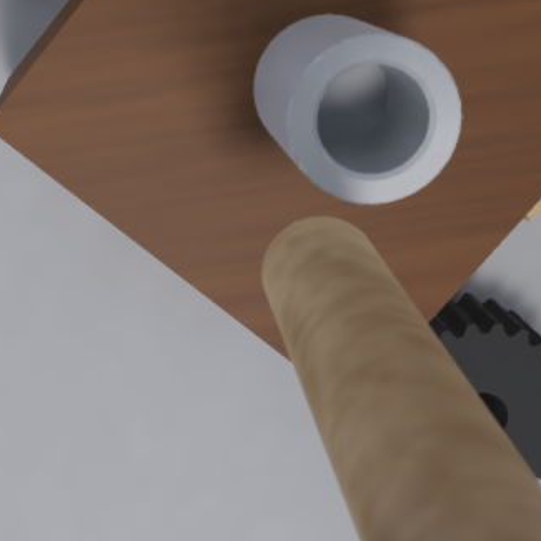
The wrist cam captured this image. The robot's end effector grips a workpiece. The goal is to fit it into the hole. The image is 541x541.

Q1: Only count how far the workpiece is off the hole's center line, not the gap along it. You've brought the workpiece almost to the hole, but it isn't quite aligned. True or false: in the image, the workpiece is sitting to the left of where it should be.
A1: True
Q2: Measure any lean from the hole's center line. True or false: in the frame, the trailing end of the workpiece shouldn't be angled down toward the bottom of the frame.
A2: True
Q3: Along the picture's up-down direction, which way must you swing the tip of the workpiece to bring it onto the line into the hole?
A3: Downward
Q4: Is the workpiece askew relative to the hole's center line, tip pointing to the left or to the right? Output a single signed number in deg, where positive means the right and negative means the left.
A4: 1
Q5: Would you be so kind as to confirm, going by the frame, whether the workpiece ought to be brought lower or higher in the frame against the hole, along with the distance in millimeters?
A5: Higher, 20.4 mm
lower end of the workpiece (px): [319, 271]
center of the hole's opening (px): [374, 120]
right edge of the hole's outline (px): [431, 120]
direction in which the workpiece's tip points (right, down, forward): [0.05, -0.24, 0.97]
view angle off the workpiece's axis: 22 degrees
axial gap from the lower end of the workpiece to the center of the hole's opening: 12.8 mm
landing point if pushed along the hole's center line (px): [303, 247]
